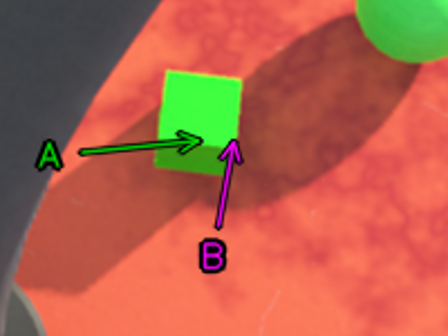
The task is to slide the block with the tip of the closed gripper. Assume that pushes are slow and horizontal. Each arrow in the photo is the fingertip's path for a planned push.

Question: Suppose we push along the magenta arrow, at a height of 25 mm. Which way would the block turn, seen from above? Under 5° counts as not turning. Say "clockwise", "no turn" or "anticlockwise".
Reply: anticlockwise
